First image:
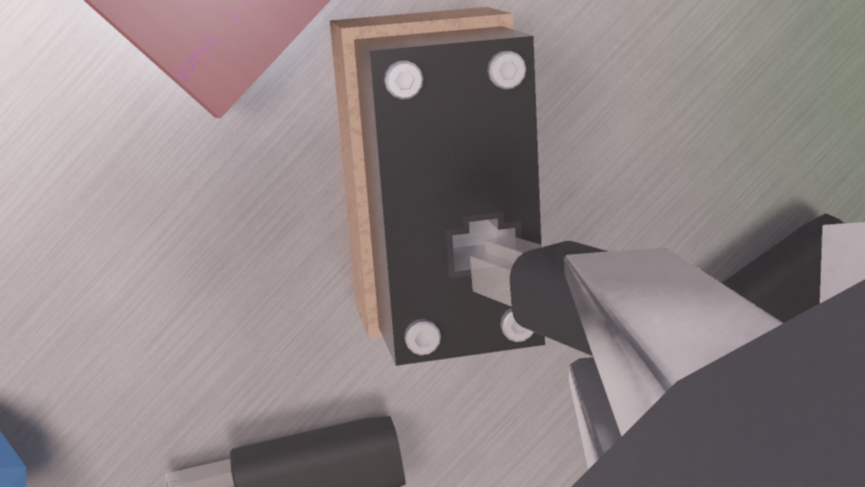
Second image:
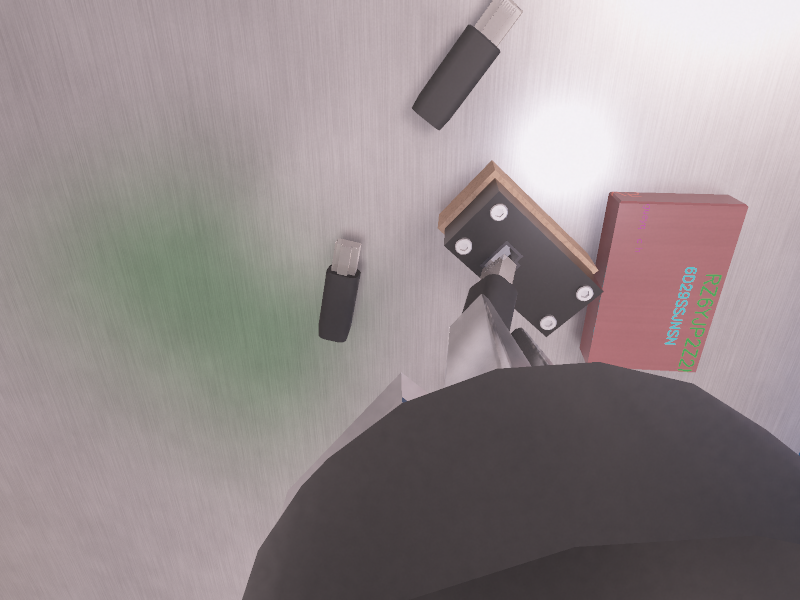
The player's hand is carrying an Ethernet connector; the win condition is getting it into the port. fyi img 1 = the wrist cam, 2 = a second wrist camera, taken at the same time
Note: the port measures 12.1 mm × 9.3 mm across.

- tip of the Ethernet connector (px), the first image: (497, 266)
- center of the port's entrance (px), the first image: (484, 249)
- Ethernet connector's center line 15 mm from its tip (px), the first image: (547, 283)
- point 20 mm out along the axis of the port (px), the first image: (513, 281)
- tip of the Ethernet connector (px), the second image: (499, 266)
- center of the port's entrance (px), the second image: (501, 260)
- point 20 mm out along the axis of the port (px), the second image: (505, 281)
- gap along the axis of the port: 0.007 m
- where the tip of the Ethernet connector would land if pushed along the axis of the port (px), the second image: (498, 259)
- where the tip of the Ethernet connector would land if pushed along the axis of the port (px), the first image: (487, 255)
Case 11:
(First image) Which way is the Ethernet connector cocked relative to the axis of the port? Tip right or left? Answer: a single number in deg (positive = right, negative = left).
-20
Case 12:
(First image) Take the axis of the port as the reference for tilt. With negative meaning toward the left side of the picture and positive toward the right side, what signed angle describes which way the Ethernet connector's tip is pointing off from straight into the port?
-20°
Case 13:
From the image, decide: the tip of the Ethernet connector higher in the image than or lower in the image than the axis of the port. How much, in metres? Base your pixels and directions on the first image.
lower, 0.001 m
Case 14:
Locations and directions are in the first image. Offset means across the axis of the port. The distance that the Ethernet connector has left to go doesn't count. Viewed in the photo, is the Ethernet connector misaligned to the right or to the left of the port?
Right
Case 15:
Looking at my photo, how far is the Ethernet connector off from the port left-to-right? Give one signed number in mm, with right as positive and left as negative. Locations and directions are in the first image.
+1 mm
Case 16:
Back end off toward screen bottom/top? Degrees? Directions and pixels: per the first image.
Toward screen top, 3°
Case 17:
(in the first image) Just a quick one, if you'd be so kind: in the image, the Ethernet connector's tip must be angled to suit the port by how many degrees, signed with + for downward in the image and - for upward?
-3°
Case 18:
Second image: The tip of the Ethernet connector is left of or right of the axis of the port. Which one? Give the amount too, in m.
left, 0.001 m
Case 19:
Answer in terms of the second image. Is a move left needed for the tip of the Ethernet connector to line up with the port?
no
